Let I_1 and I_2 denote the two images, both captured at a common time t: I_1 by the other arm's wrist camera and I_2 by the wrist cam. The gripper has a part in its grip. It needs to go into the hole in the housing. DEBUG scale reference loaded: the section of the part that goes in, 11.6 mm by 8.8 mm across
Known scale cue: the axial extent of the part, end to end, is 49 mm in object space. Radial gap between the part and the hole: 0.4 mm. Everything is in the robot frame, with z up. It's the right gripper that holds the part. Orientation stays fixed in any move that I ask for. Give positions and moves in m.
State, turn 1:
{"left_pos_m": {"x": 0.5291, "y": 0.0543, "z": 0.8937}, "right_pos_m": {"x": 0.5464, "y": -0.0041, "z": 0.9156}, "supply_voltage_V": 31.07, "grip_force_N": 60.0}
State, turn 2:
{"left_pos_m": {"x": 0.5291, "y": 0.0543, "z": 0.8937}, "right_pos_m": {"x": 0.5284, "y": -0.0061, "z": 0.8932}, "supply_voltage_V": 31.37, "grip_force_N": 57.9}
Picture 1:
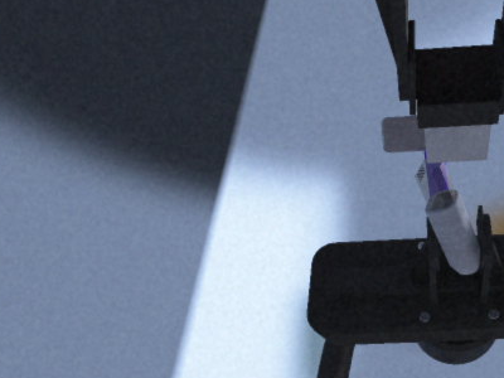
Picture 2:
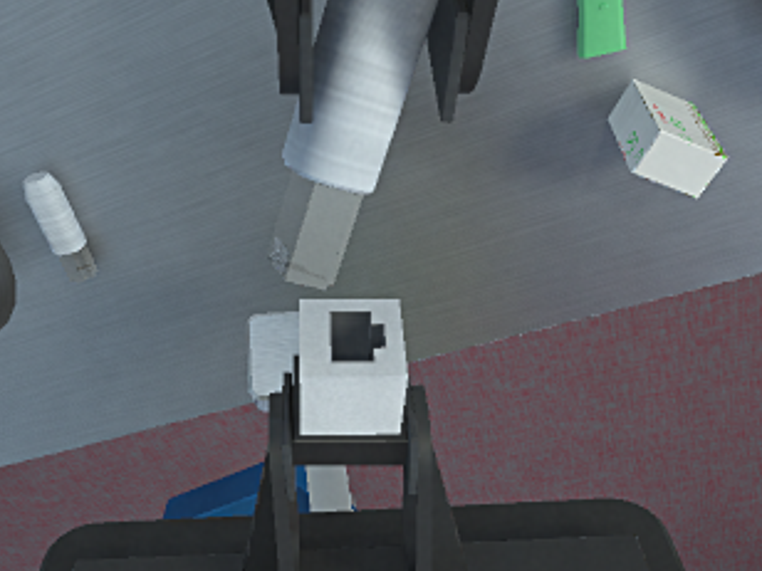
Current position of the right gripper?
{"x": 0.5284, "y": -0.0061, "z": 0.8932}
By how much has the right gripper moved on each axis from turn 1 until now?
{"x": -0.0180, "y": -0.0020, "z": -0.0224}
